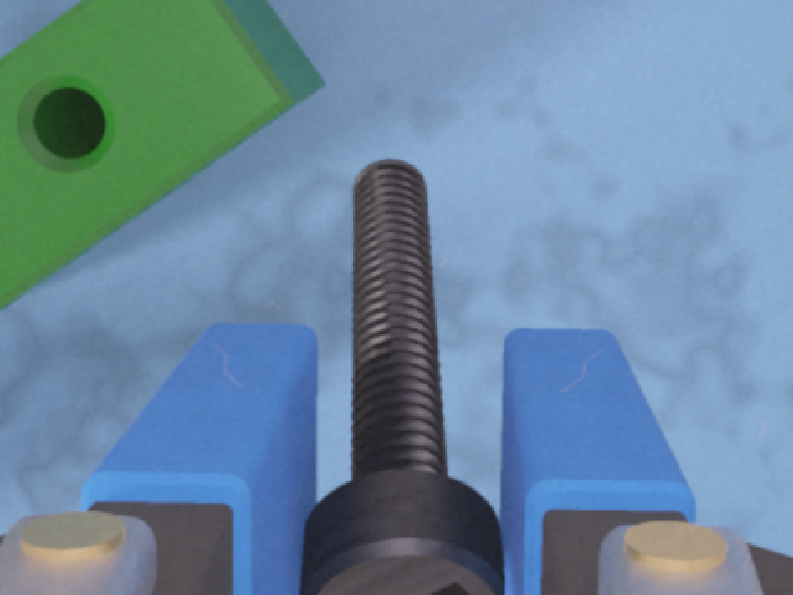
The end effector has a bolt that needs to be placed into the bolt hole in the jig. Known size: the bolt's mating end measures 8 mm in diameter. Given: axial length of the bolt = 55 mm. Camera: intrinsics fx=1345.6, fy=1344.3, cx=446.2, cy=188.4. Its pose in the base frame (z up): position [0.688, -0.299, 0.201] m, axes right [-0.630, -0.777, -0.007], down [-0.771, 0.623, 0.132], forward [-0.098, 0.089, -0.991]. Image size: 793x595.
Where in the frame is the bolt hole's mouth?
[66, 124]

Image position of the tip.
[390, 187]

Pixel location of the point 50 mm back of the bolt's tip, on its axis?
[402, 563]

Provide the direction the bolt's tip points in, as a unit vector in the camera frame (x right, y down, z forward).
[-0.05, -0.57, 0.82]

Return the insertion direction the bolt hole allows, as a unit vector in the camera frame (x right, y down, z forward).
[0.01, -0.13, 0.99]

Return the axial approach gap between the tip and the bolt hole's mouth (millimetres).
20 mm

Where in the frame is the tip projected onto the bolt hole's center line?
[12, 140]

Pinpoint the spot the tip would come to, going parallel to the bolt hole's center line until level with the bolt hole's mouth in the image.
[398, 166]

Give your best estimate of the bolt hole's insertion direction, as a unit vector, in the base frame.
[0.00, 0.00, -1.00]

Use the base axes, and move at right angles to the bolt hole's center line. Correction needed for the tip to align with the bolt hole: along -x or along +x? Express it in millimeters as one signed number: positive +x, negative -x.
29

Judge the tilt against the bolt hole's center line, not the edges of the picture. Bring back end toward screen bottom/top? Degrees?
Toward screen top, 27°

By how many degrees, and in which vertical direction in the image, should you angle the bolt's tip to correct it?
27° down

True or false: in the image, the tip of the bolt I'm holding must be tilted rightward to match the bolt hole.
True

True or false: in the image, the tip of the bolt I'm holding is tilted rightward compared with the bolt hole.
False

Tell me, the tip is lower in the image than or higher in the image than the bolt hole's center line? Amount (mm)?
Lower, 5 mm

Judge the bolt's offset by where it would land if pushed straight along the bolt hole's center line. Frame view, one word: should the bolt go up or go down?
up

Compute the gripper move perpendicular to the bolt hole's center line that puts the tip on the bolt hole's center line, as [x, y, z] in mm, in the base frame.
[29.0, 27.8, 0.0]
